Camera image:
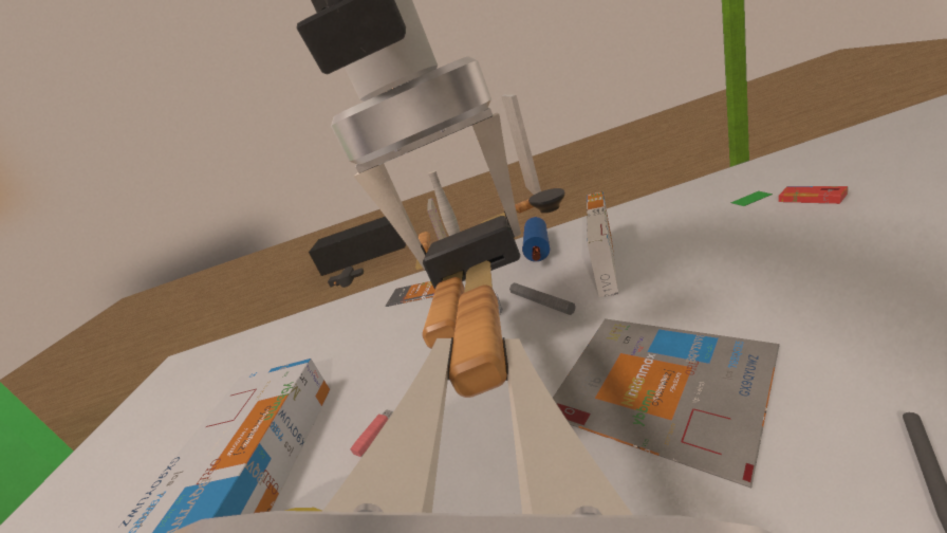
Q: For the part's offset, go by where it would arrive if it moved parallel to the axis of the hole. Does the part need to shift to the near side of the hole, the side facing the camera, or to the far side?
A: far
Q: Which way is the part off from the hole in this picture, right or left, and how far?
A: Left, 10.1 mm
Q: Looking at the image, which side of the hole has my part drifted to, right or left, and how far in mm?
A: Left, 10.1 mm
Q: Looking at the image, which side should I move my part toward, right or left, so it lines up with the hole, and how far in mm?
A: Right, 10.1 mm
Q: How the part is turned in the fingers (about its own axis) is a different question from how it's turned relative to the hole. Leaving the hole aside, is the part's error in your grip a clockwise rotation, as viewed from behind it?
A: No
